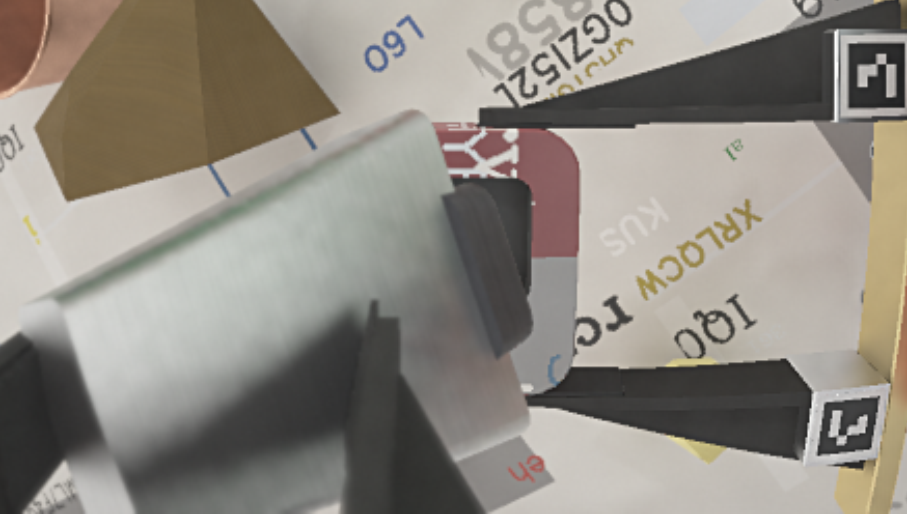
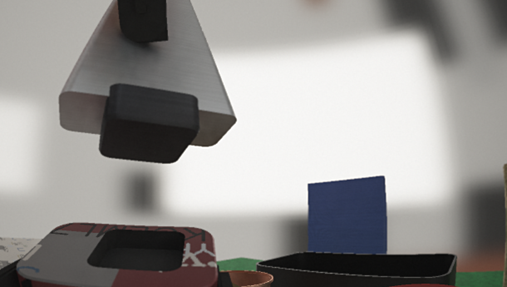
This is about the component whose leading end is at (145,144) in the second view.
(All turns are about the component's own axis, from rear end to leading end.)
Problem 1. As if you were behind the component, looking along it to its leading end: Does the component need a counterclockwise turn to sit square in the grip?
no
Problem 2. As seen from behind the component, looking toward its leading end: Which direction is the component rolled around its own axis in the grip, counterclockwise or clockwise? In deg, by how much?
counterclockwise, 22 degrees
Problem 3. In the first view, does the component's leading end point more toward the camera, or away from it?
away
